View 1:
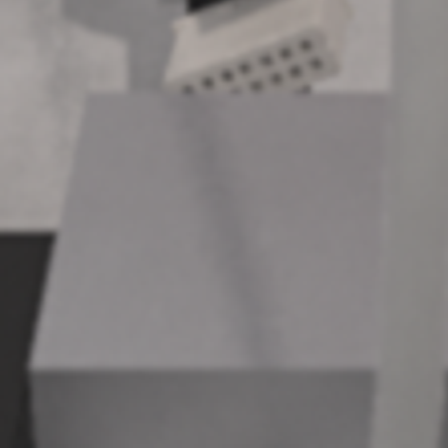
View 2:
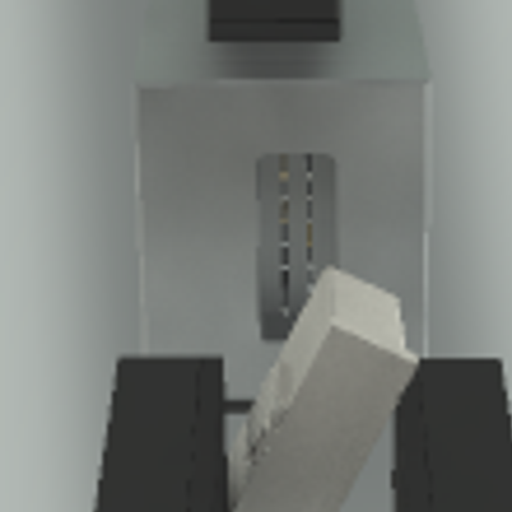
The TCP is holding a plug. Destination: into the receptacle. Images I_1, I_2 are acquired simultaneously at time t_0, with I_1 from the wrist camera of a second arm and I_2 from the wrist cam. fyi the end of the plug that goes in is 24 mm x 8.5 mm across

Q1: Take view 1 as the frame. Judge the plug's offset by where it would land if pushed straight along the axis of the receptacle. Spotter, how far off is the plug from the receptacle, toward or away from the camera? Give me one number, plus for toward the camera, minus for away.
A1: +1 mm
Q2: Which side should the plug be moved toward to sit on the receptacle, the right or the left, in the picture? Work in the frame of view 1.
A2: right
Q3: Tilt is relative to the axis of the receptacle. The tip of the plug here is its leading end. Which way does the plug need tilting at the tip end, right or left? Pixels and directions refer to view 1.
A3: Right
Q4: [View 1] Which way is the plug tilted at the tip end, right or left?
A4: Left
